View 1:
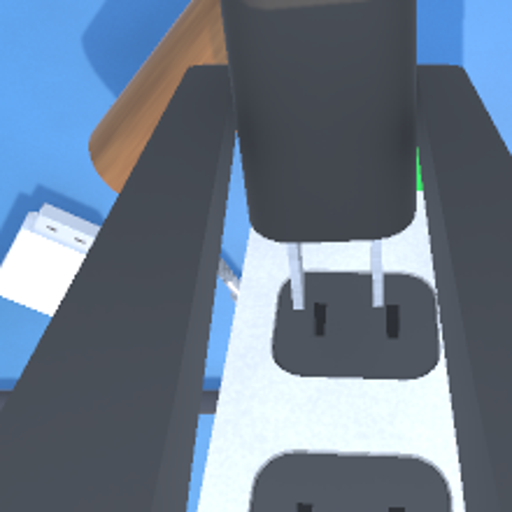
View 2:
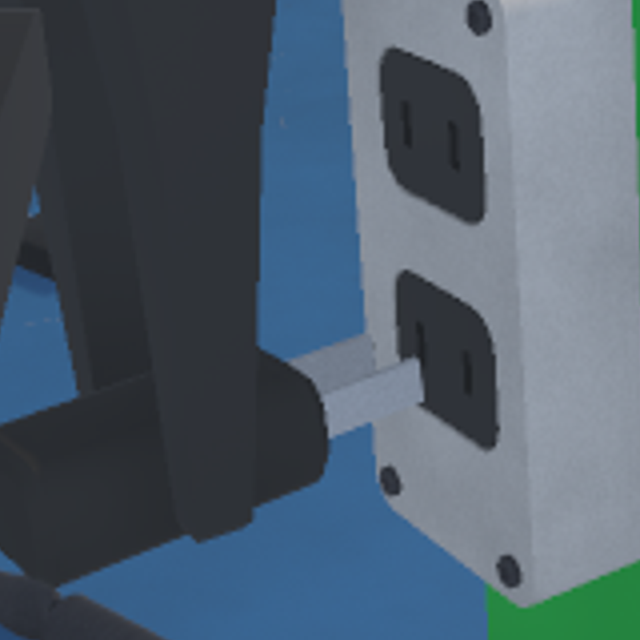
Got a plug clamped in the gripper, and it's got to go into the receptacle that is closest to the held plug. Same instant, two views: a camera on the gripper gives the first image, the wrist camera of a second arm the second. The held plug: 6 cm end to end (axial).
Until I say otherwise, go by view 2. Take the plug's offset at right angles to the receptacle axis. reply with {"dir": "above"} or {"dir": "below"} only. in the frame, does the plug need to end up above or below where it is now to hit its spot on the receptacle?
{"dir": "below"}
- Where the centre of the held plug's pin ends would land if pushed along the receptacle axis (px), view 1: (339, 334)
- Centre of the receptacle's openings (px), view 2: (444, 358)
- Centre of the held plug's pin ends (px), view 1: (338, 294)
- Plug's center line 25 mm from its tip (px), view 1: (330, 173)
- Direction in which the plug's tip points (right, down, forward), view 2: [0.82, -0.21, 0.53]
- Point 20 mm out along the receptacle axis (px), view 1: (355, 235)
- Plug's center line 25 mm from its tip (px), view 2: (244, 422)

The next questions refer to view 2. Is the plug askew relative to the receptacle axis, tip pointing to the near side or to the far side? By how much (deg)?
Far side, 1°

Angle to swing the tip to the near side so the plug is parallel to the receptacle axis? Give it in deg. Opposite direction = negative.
1
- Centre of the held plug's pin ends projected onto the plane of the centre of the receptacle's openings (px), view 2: (452, 346)
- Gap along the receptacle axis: 9.7 mm

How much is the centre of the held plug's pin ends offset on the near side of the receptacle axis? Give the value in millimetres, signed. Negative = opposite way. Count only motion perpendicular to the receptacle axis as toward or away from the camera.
3.8
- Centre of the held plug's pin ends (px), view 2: (396, 365)

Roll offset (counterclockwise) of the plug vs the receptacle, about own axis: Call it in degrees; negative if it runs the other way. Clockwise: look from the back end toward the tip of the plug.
3

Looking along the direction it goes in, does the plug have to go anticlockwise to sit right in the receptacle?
No
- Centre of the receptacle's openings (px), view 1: (356, 320)
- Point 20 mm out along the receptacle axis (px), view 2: (326, 398)

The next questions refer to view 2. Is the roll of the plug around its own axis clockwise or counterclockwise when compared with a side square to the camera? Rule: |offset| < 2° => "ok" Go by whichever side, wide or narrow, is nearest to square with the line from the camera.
Clockwise
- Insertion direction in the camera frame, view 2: [0.84, -0.18, 0.51]
